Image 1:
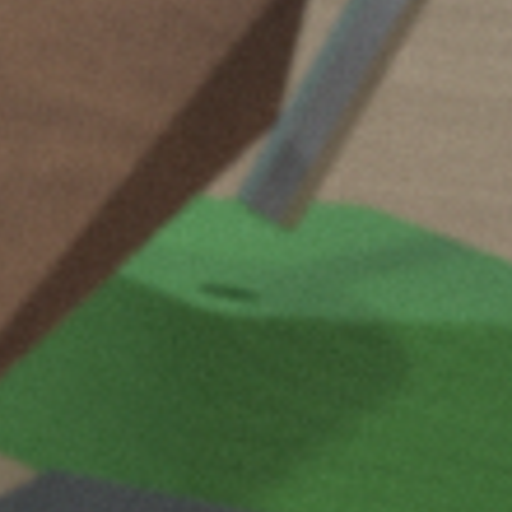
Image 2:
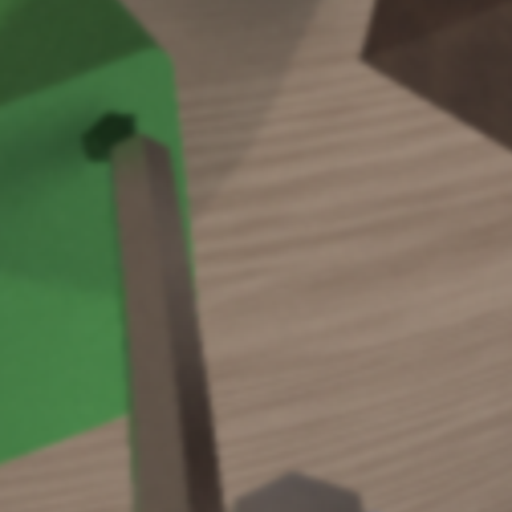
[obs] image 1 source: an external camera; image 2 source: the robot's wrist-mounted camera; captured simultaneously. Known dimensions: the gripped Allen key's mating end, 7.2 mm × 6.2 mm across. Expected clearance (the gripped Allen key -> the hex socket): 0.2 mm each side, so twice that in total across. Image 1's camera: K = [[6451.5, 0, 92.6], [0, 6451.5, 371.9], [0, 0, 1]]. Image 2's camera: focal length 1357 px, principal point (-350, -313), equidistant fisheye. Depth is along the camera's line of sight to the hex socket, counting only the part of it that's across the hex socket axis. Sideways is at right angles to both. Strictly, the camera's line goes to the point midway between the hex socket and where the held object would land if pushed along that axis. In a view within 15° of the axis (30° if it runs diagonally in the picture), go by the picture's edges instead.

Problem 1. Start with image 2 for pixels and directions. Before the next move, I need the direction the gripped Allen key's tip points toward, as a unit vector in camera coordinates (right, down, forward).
[0.25, -0.20, 0.95]

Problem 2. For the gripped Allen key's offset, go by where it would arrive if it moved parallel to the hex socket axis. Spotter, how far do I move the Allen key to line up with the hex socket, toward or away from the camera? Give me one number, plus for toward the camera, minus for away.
-3 mm

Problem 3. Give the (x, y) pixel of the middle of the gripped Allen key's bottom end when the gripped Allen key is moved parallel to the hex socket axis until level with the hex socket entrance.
(106, 115)

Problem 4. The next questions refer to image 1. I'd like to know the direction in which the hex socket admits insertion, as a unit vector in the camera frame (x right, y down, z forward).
[-0.16, 0.97, 0.19]

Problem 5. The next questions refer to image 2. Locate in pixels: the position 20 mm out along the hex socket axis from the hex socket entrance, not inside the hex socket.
(186, 244)

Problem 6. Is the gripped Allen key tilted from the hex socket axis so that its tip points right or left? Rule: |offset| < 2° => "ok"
right

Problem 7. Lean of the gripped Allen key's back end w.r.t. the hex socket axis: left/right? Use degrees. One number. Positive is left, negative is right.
14

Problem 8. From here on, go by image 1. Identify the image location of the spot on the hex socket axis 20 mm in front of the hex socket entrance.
(261, 101)

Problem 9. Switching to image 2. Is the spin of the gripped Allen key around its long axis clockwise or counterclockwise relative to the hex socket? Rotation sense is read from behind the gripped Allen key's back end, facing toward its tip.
clockwise

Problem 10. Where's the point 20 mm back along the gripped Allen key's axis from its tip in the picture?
(153, 270)

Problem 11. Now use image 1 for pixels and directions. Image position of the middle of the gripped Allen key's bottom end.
(263, 216)

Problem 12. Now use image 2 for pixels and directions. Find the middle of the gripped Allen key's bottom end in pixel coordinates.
(138, 159)

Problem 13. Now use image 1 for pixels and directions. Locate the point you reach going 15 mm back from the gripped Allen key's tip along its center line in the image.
(337, 88)

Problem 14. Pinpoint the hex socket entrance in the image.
(230, 293)

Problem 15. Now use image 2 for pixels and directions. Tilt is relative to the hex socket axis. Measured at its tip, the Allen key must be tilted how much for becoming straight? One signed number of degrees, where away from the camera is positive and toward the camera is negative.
-16°

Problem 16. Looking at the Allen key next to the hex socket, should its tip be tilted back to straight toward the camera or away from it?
Its tip should be tilted back toward the camera.

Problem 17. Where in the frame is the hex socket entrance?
(110, 137)

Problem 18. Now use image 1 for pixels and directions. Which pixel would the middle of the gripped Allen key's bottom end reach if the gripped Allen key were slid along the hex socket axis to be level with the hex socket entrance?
(249, 300)
